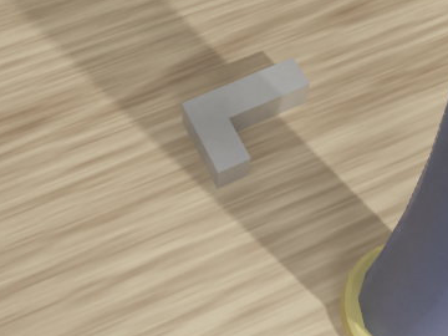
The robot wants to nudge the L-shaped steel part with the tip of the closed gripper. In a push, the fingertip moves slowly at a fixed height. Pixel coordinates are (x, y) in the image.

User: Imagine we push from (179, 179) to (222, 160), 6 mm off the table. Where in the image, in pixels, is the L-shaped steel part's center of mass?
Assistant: (238, 116)

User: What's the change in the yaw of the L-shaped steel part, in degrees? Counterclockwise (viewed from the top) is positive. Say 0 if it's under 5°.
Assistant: 18
